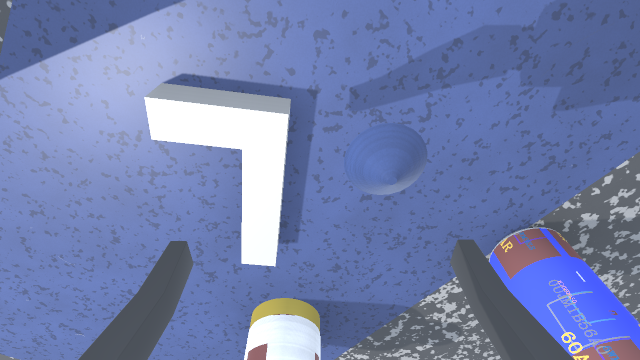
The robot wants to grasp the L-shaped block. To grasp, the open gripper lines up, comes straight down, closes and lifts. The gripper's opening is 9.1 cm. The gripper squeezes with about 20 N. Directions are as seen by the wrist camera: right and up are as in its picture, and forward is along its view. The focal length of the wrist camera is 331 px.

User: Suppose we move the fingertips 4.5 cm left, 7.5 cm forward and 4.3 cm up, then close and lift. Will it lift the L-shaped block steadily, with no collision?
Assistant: Yes

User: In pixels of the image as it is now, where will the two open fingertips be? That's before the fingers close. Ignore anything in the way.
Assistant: [162, 149] and [321, 149]
